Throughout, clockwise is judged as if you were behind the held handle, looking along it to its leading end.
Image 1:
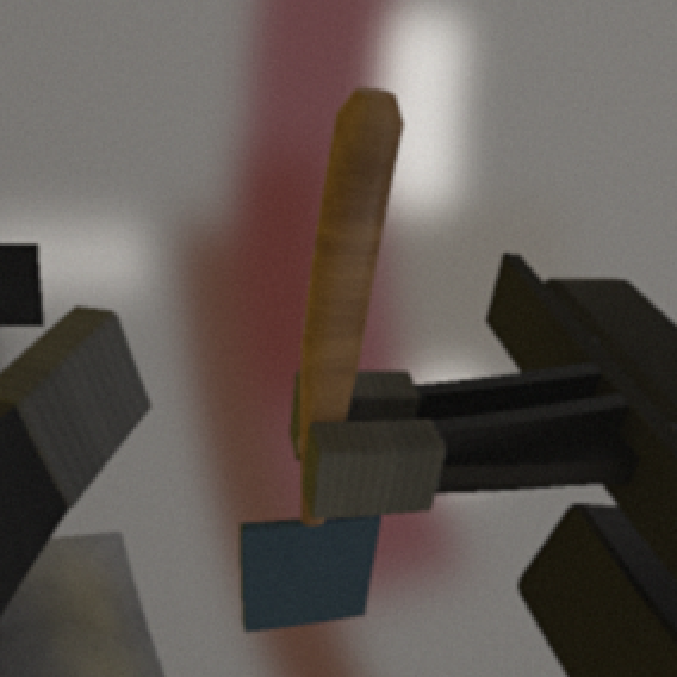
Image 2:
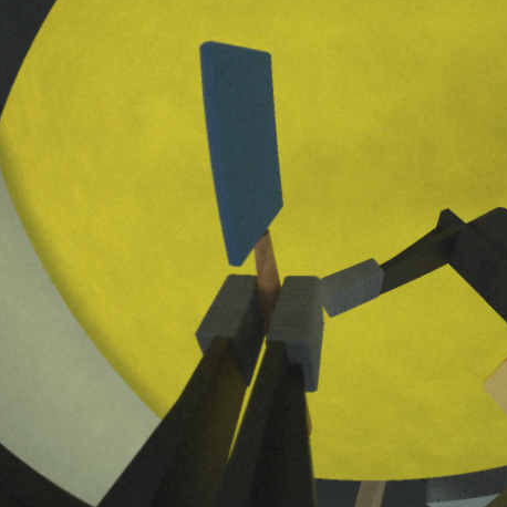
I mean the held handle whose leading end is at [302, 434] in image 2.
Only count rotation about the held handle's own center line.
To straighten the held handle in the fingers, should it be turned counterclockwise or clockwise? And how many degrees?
Counterclockwise, 5°
